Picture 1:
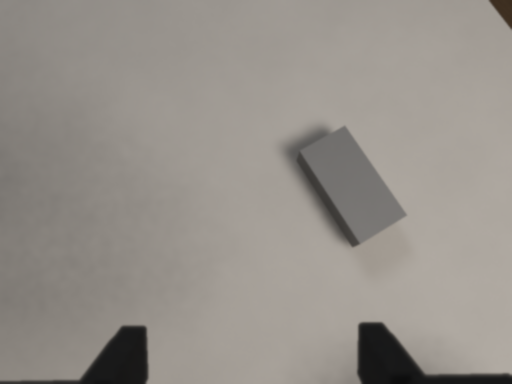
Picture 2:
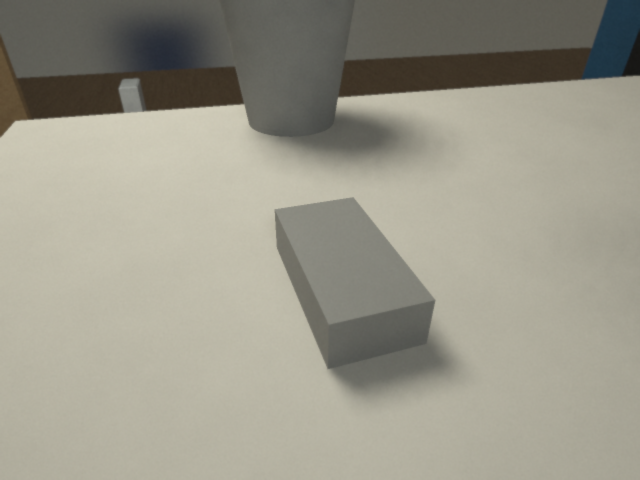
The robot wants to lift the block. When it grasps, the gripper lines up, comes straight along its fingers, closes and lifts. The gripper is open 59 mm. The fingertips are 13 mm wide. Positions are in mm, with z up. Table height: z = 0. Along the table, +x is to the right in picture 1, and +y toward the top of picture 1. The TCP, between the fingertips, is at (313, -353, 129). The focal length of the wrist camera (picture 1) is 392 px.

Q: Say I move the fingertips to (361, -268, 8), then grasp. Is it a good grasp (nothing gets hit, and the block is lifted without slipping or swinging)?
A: No.

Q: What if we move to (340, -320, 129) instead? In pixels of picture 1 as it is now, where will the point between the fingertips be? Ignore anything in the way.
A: (341, 235)

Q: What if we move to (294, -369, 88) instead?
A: (200, 383)
